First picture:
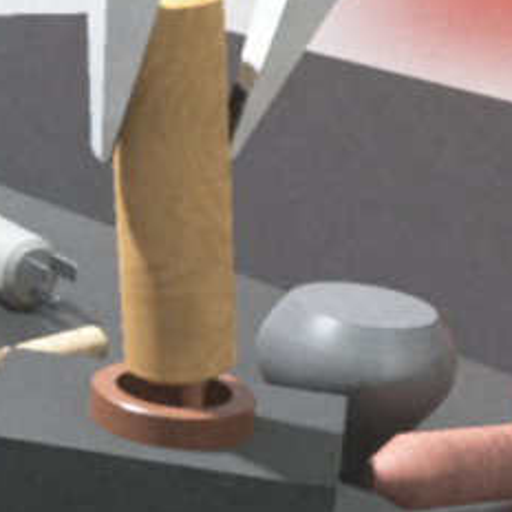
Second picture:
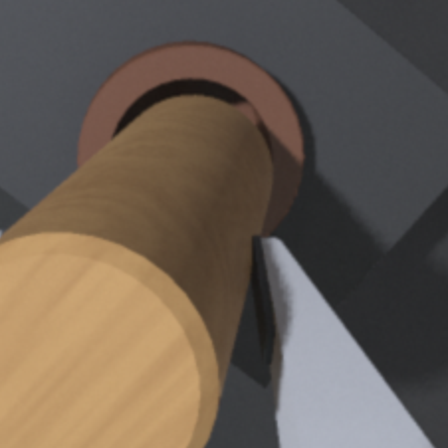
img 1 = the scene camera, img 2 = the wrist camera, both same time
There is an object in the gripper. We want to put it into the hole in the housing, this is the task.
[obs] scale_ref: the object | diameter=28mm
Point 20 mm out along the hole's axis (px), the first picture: (183, 312)
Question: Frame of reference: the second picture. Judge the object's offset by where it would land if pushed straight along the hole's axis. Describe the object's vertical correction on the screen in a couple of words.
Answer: Move it up
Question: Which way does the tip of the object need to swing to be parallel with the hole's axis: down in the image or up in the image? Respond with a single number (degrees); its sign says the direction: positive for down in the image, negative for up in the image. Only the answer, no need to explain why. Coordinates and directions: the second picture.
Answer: -1
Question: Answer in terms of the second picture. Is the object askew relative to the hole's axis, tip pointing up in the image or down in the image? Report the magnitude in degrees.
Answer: Down, 1°
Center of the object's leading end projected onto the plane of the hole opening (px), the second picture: (192, 165)
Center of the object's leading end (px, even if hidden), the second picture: (194, 172)
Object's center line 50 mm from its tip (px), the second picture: (147, 249)
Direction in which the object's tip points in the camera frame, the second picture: [0.18, -0.26, 0.95]
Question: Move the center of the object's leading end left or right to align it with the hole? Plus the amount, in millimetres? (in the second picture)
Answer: 0 mm
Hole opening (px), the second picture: (190, 160)
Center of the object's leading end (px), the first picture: (180, 365)
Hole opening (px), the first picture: (174, 387)
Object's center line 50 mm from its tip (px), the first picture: (172, 174)
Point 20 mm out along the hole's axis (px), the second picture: (196, 184)
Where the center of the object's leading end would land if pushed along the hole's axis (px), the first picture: (177, 389)
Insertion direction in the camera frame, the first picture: [-0.11, 0.96, 0.25]
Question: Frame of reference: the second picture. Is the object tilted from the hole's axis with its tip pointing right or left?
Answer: Right
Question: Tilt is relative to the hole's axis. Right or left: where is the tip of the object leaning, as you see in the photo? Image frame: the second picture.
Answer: right
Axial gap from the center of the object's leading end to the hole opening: 6 mm
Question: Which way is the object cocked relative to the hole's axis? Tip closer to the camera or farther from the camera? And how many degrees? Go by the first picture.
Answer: Farther, 5°
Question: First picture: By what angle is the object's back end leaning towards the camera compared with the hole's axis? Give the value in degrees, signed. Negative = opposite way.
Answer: 5
